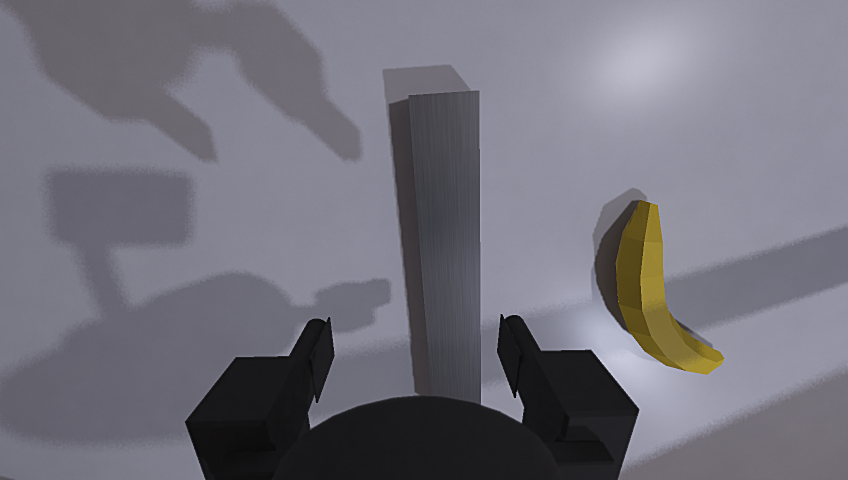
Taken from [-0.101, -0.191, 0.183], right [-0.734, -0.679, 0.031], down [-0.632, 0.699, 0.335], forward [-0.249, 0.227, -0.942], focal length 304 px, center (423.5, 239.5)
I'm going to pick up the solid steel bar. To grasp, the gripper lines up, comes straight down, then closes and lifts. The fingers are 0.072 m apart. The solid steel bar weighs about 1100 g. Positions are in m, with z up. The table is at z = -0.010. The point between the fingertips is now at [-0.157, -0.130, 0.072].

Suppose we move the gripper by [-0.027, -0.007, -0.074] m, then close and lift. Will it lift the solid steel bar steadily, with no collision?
Yes.

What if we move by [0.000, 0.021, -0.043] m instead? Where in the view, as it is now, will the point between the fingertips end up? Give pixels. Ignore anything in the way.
[391, 311]

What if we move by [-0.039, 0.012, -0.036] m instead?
[450, 346]
